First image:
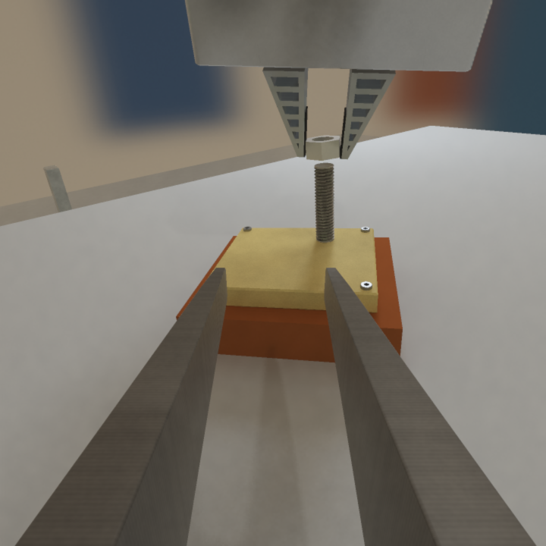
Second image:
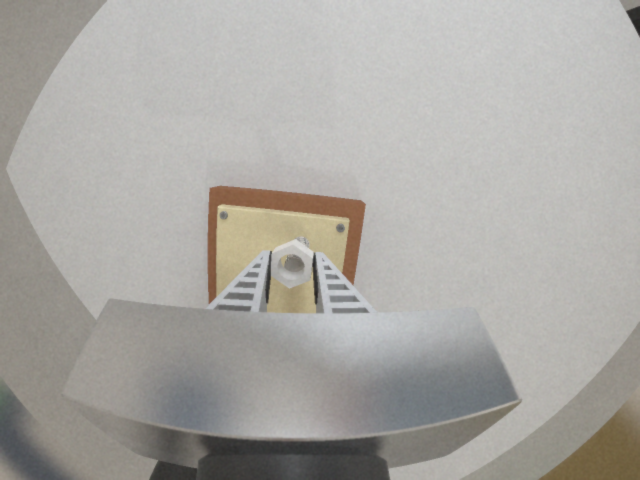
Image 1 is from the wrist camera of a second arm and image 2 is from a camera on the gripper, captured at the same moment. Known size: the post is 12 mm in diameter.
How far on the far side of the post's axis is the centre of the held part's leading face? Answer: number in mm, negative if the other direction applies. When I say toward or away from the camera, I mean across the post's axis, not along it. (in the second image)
-5.5
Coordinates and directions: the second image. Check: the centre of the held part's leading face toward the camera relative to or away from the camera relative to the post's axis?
toward
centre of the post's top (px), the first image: (324, 164)
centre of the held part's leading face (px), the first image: (323, 156)
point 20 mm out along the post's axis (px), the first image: (323, 129)
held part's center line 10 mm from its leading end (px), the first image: (322, 139)
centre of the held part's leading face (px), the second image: (293, 260)
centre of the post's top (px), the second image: (294, 268)
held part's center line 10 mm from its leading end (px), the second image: (291, 266)
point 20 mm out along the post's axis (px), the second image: (290, 283)
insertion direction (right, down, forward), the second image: [0.00, -0.23, 0.97]
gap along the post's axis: 3.6 mm
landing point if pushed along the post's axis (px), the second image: (294, 257)
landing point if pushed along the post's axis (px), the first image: (323, 162)
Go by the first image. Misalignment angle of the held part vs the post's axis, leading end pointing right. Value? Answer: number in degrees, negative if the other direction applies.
1
